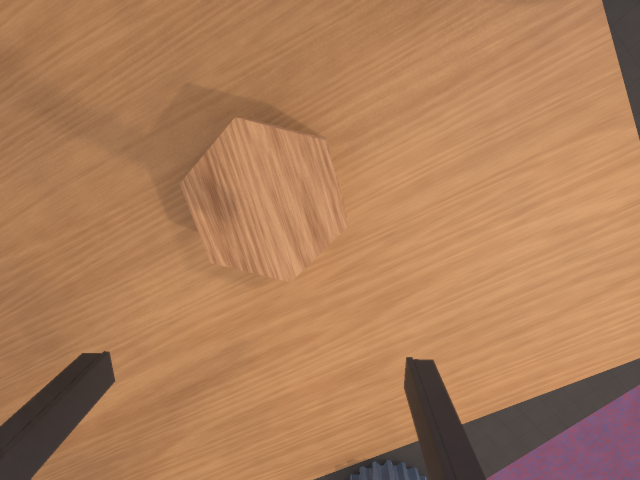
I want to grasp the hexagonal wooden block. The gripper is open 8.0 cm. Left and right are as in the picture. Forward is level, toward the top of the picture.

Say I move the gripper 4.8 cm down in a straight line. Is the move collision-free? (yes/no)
yes
